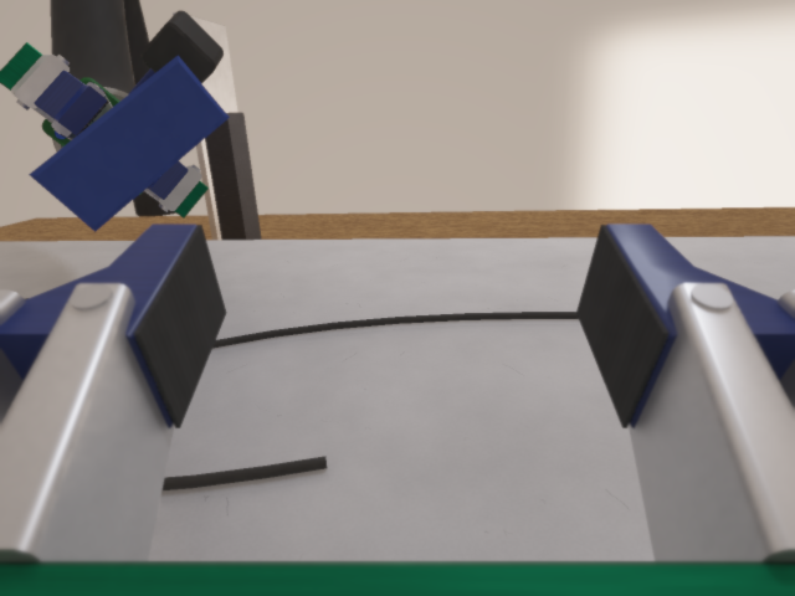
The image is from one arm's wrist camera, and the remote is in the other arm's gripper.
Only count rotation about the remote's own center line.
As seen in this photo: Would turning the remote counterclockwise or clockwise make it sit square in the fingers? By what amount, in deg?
Counterclockwise, 9°

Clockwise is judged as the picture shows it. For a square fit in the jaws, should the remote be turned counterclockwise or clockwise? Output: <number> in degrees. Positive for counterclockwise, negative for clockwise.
9
